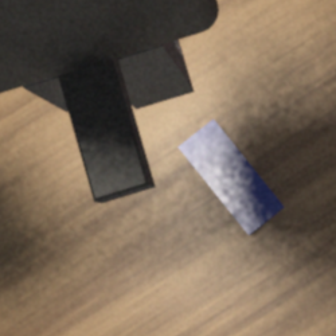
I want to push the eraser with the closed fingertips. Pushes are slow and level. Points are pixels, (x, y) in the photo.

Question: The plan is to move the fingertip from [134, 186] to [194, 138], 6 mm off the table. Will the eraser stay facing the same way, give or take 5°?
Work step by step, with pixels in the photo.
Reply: In the photo, it goes mostly right.
The center of mass is at [232, 177].
The push's line passes above the center of mass.
Pushing right, above the center of mass, turns it clockwise.
Answer: No.
